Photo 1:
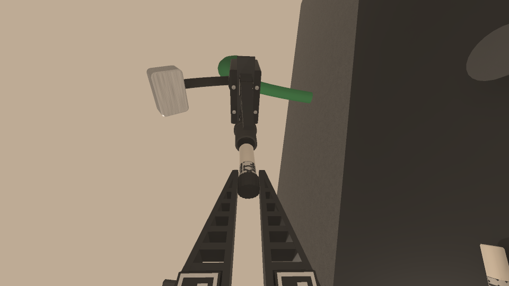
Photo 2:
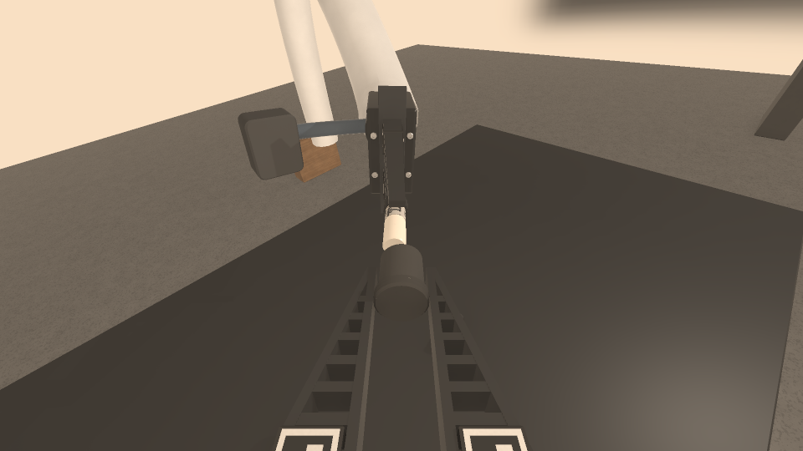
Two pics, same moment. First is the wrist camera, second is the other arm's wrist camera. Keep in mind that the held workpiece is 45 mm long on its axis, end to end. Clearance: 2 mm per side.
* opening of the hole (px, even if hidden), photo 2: (401, 260)
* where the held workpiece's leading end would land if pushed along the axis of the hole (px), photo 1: (245, 141)
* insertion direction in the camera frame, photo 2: [0.00, 0.56, -0.83]
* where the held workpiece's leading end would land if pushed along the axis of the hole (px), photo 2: (393, 259)
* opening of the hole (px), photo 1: (246, 144)
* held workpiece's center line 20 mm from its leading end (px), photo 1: (247, 165)

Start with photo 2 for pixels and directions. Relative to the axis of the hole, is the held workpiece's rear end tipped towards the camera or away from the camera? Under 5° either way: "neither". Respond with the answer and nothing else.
neither
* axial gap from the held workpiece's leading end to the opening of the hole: 10 mm
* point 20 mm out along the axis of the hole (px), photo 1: (247, 160)
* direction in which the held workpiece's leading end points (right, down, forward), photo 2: [0.00, 0.56, -0.83]

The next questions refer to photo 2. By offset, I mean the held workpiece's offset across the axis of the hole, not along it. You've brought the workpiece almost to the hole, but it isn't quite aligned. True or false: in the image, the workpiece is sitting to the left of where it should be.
True
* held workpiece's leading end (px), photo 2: (394, 247)
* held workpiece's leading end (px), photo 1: (246, 148)
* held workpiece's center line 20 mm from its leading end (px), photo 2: (395, 225)

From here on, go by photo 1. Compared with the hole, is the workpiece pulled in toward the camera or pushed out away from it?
Pulled in
